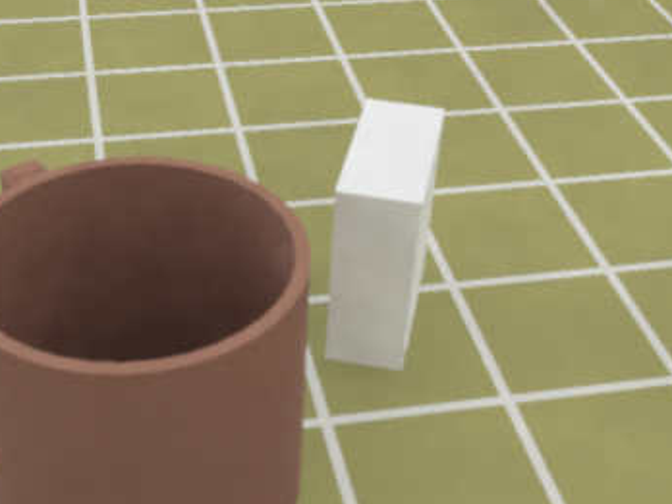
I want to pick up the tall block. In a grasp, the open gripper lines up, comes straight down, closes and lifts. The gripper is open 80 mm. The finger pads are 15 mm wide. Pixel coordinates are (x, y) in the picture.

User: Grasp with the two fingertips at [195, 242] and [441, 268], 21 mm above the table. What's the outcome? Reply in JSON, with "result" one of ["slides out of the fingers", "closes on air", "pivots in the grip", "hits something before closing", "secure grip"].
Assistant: {"result": "secure grip"}
